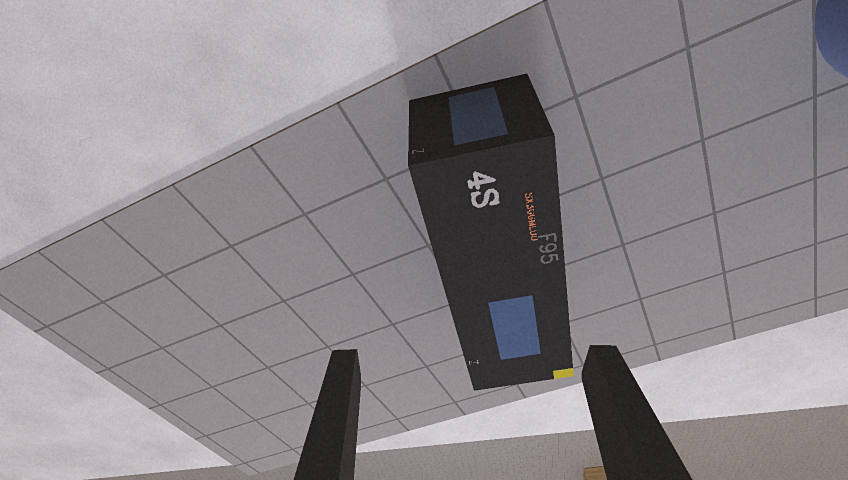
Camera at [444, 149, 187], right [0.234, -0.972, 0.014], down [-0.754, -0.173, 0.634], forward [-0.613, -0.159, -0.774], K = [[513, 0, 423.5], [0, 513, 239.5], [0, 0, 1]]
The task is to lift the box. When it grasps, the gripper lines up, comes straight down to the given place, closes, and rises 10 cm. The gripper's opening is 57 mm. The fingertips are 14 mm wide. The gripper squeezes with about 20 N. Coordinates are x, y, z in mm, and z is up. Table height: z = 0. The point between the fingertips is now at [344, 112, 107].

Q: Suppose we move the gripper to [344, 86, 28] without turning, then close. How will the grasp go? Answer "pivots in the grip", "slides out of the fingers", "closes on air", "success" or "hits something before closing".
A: hits something before closing
